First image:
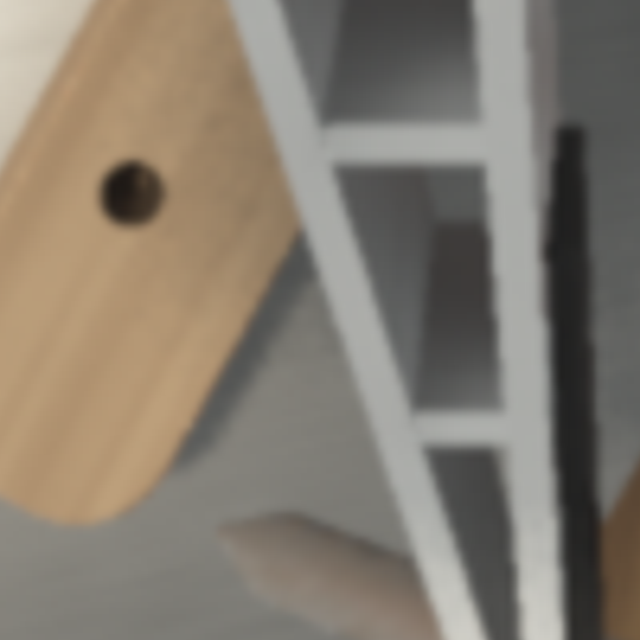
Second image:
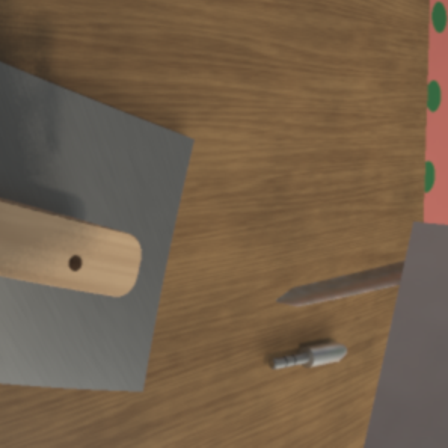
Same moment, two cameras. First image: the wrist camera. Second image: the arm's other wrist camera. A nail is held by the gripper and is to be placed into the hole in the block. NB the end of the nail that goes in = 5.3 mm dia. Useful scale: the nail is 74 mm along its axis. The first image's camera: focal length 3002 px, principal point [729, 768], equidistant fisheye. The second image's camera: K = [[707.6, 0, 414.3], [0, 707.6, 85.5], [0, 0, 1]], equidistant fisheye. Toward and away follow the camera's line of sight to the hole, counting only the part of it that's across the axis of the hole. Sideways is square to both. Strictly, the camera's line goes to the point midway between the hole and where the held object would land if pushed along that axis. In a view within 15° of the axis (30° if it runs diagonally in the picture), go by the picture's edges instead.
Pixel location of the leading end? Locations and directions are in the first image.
[222, 531]
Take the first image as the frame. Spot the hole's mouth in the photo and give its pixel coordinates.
[131, 194]
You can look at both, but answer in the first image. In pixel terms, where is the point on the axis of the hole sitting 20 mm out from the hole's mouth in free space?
[142, 219]
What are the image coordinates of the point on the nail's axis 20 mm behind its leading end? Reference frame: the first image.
[382, 599]
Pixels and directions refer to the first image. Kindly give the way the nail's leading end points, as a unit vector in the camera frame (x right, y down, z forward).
[-0.57, -0.25, 0.78]
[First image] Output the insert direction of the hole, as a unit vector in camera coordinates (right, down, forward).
[-0.23, -0.29, 0.93]
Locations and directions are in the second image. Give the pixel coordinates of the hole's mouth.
[75, 263]
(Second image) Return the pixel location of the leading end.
[277, 300]
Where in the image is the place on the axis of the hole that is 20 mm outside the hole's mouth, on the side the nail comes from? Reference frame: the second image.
[107, 275]
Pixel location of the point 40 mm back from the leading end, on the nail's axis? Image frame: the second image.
[386, 276]
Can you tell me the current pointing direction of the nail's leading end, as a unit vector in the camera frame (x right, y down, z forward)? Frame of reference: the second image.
[-0.76, 0.34, 0.55]
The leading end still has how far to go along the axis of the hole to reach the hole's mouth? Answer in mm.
85.9 mm
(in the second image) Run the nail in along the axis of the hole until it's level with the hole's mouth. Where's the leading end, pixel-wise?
[99, 248]
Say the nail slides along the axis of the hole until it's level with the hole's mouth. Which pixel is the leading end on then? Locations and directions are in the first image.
[151, 322]
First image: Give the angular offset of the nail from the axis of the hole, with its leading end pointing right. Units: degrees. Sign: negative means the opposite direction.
-21
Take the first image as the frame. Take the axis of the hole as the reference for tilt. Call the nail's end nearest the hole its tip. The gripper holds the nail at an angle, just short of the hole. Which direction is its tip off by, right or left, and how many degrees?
Left, 21 degrees
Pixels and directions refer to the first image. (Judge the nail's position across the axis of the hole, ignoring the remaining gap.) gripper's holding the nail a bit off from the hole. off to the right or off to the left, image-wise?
to the right
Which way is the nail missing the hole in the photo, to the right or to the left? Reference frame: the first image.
It's missing it to the right.
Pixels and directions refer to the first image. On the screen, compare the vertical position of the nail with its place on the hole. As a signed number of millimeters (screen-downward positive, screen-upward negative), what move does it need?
-11.3 mm
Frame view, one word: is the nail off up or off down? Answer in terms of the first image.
down
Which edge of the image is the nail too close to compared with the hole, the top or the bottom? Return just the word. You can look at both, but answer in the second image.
top
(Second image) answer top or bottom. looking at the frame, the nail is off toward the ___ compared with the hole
top
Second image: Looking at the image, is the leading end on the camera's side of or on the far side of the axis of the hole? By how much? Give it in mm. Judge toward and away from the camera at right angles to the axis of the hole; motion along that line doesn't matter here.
Far side, 8.2 mm
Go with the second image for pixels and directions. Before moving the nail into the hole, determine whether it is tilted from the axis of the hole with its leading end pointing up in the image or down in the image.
Down
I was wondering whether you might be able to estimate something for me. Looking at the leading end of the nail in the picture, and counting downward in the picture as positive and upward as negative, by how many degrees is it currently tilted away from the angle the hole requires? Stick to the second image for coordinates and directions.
+17°
